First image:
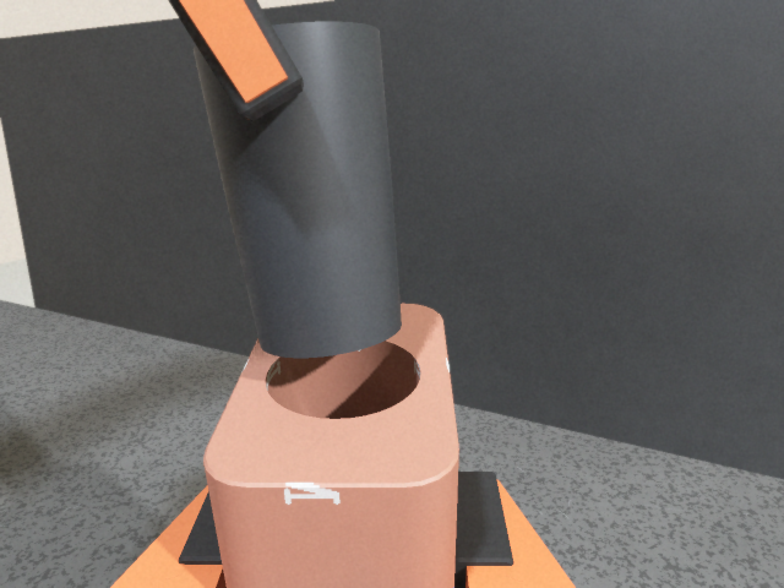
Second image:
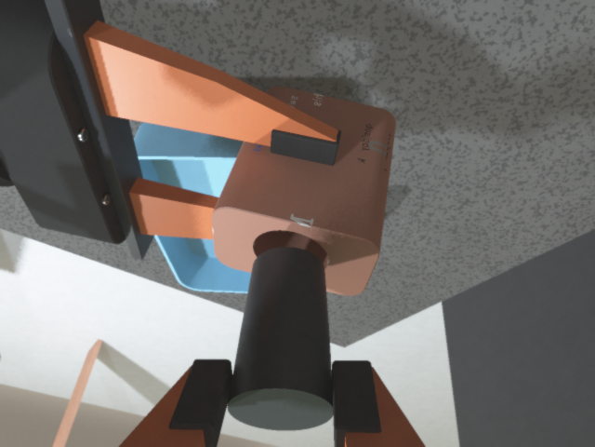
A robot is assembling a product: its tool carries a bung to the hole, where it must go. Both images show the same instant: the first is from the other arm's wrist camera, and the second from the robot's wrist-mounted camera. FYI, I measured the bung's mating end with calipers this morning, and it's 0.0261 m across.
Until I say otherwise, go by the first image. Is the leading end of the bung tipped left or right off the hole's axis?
Right
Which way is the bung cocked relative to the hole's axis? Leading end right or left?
Right
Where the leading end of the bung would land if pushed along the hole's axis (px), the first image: [333, 369]
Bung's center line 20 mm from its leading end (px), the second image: [285, 323]
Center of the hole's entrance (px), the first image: [343, 372]
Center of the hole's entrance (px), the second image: [290, 255]
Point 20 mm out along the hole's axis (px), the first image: [337, 264]
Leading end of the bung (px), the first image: [331, 332]
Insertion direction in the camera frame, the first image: [0.02, 0.91, 0.41]
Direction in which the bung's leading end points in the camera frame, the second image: [0.03, -0.72, 0.69]
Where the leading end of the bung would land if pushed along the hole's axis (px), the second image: [293, 252]
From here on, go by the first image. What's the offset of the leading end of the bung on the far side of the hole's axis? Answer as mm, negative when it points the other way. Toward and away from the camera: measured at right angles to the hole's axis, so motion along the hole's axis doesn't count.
1.2
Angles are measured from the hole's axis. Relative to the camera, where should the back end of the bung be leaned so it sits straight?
Toward the camera
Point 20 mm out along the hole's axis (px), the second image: [276, 306]
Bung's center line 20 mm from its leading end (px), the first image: [313, 214]
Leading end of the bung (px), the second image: [288, 270]
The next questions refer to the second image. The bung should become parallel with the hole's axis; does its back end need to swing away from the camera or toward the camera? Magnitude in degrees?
7° away
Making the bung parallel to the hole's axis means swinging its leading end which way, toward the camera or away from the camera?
Toward
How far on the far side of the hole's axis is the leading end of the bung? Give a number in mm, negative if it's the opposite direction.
-1.8
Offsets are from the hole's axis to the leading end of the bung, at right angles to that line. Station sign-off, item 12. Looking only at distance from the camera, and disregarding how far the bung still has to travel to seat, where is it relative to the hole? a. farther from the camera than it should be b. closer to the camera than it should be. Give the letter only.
b
